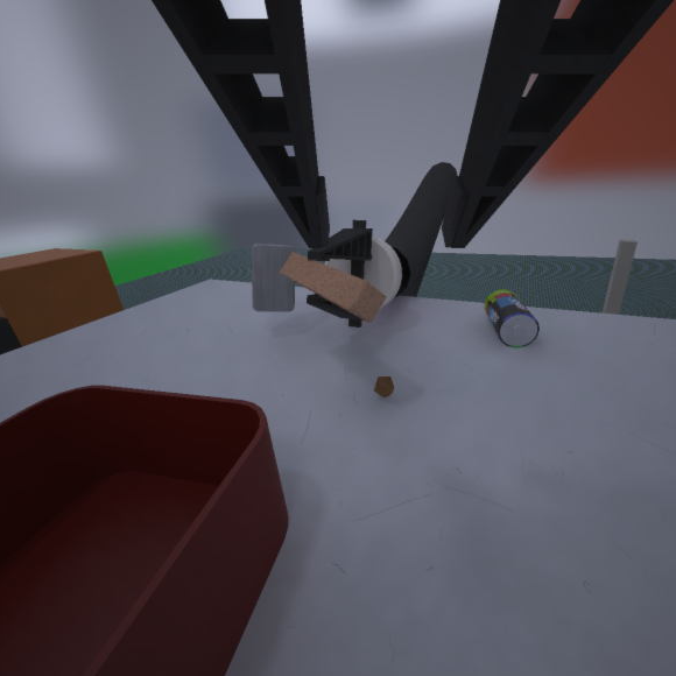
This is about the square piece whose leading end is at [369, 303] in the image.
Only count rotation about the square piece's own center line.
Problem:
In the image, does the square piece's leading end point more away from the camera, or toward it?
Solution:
Toward

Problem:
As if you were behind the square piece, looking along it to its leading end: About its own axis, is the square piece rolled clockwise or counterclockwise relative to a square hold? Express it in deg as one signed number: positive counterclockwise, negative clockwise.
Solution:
+30
